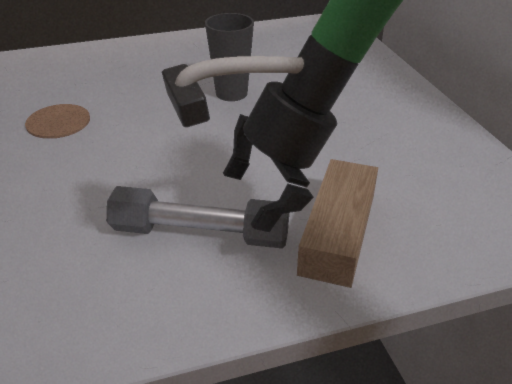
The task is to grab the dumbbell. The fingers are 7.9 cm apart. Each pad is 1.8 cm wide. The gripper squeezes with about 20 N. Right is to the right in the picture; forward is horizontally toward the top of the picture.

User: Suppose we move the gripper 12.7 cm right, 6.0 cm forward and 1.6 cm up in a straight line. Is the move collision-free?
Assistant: Yes
